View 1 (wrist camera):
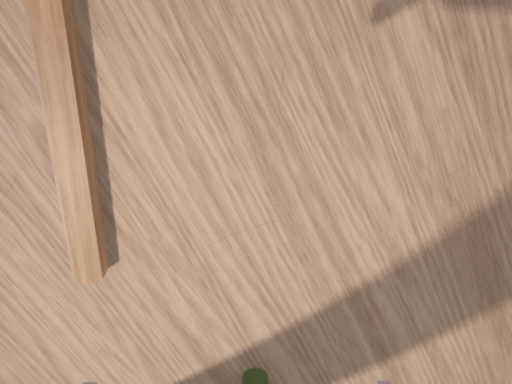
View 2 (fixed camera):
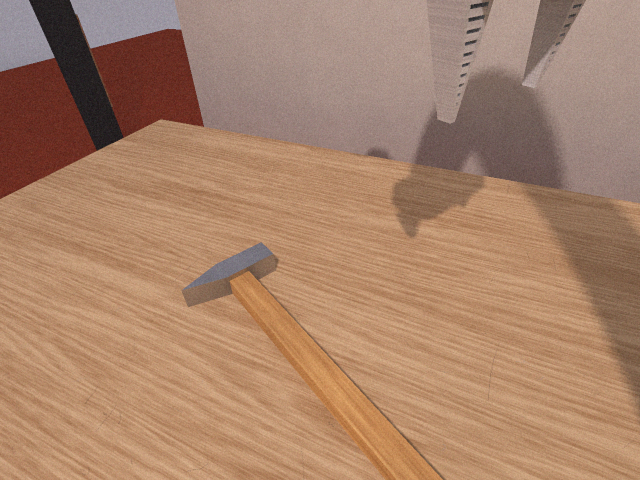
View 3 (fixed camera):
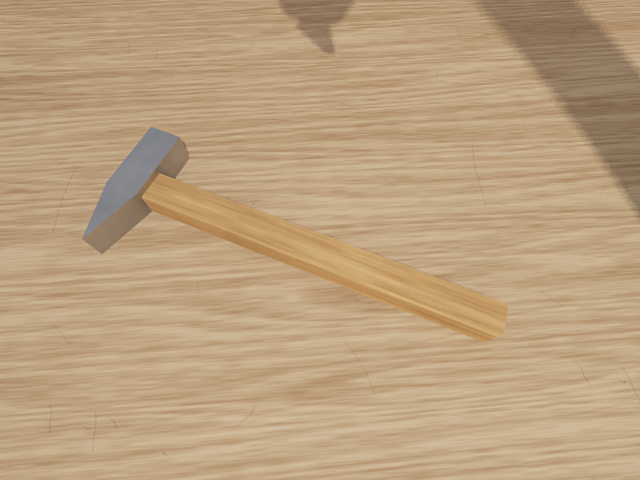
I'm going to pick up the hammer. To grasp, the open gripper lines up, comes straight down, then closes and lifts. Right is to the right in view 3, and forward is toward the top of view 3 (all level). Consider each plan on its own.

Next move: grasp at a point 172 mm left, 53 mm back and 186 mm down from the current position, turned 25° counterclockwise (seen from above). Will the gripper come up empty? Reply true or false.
true

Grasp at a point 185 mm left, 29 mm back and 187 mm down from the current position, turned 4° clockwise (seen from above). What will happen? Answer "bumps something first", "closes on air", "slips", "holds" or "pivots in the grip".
bumps something first

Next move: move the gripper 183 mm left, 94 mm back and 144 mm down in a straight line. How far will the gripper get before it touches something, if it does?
All the way
